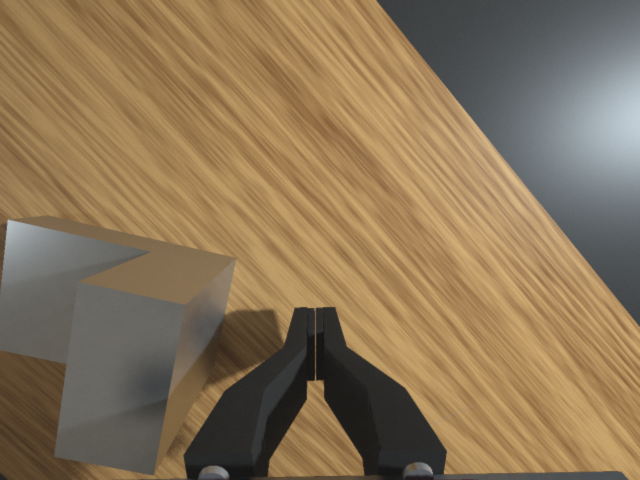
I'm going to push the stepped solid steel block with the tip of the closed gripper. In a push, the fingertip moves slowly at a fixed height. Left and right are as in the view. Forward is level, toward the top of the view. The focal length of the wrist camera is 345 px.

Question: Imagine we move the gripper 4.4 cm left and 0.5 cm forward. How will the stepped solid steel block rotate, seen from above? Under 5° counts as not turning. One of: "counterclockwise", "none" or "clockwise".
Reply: none

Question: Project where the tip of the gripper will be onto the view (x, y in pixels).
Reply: (187, 317)

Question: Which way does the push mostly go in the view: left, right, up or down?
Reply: left

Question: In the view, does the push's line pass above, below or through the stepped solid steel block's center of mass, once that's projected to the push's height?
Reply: Through it
